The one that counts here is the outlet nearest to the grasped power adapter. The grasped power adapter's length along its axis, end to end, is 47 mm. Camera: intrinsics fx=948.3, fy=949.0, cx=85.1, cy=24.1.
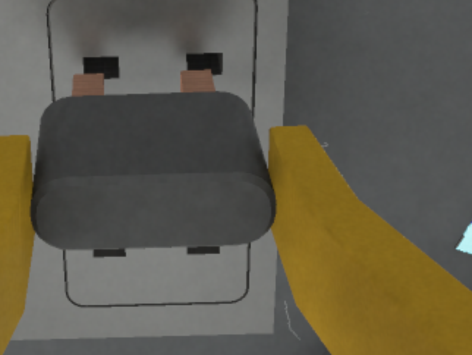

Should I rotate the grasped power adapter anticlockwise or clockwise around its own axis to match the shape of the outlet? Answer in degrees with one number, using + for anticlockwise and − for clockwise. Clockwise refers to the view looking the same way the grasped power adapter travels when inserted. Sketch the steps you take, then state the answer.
Across its leading end, its midline runs from [73, 81] to [210, 77]
Matched to the outlet, that would run from [73, 81] to [210, 77]
So it's rolled about 0°
So: 0

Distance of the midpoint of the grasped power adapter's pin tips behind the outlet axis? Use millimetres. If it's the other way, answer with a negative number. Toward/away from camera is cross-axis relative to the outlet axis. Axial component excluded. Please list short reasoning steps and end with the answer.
Leading end at [141, 79], outlet at [152, 66]
Gap along the axis ≈ 6.2 mm
Pushed straight in, it lands at [140, 66]
Its miss has a component of 1.3 px toward the viewer
Scale that way ≈ 4.19 px/mm
Offset = 1.3 / 4.19 = 0.3 mm
So: -0.3

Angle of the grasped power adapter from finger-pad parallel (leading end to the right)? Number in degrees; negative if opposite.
0

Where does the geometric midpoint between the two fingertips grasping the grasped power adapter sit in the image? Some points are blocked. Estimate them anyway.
[150, 179]

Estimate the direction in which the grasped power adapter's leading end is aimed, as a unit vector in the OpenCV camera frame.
[0.02, -0.41, 0.91]

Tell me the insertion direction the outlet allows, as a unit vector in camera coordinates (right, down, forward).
[0.01, -0.41, 0.91]

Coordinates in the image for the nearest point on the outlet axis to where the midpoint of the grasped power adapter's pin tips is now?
[154, 79]
